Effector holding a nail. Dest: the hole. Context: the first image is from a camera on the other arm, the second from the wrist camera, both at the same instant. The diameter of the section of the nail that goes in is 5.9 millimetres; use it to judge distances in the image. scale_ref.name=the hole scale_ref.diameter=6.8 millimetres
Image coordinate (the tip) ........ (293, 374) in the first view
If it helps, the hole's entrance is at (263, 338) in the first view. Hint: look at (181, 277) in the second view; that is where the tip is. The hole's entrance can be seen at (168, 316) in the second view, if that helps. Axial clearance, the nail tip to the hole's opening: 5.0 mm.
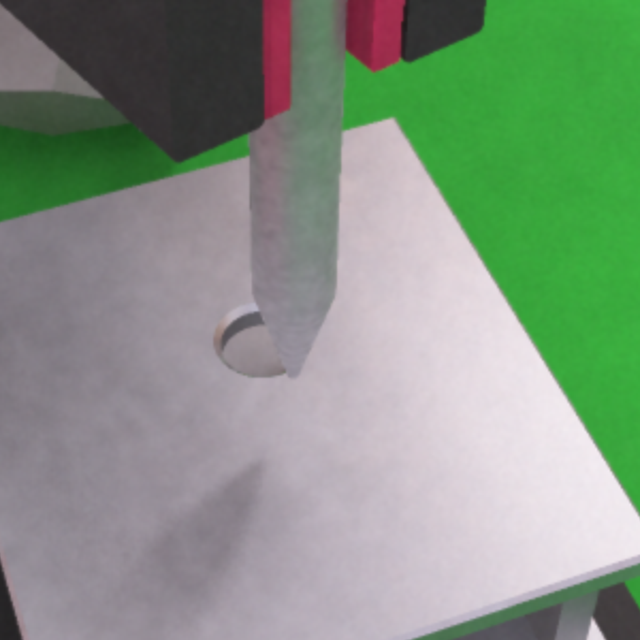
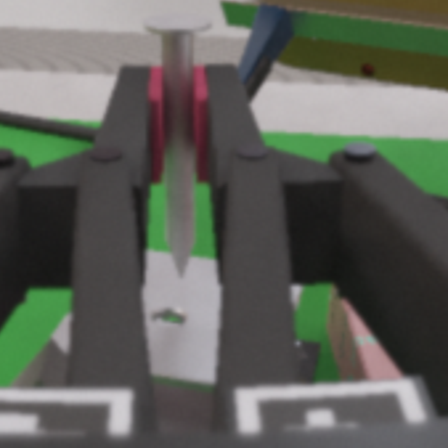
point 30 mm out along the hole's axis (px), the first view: (248, 37)
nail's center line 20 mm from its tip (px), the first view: (295, 163)
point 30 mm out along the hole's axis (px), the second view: (173, 179)
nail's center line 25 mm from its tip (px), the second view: (179, 166)
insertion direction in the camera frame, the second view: [-0.04, 0.97, 0.23]
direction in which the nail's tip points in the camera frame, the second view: [0.01, 0.97, 0.26]
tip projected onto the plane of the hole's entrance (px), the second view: (180, 298)
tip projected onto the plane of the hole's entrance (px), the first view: (294, 416)
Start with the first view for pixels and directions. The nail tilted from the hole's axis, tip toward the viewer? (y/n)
yes
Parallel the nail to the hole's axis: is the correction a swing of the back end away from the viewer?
no
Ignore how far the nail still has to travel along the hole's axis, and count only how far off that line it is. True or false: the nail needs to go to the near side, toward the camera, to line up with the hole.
False
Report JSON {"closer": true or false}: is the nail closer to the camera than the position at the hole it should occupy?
{"closer": true}
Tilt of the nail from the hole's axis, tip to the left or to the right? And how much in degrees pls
1 deg left
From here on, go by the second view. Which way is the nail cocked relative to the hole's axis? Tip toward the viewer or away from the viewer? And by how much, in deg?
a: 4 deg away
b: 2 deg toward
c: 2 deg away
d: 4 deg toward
c
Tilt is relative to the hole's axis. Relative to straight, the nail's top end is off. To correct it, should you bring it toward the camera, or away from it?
away
